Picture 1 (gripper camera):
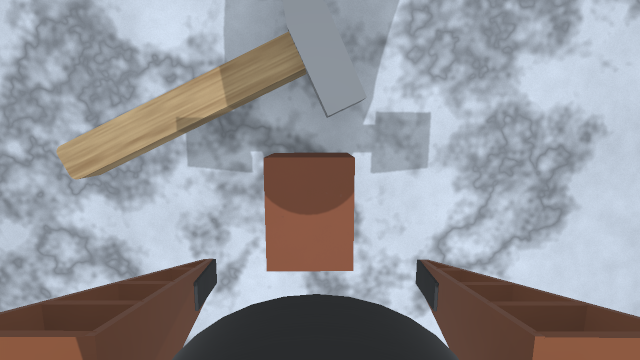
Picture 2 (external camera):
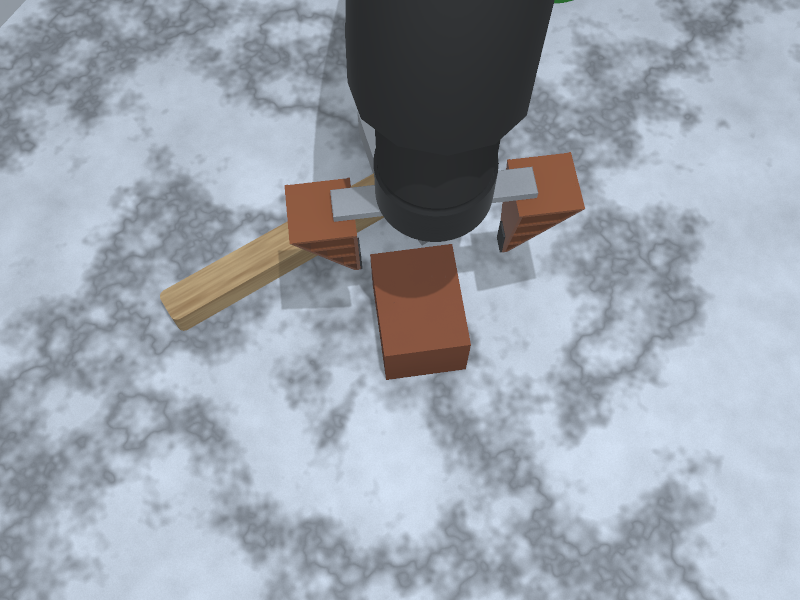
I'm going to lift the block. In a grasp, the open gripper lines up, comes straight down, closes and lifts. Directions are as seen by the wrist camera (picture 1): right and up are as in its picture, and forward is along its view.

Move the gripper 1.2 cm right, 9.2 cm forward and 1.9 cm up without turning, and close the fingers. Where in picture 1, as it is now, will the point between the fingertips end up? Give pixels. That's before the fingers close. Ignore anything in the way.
(334, 206)

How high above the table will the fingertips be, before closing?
3.1 cm

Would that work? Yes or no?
No
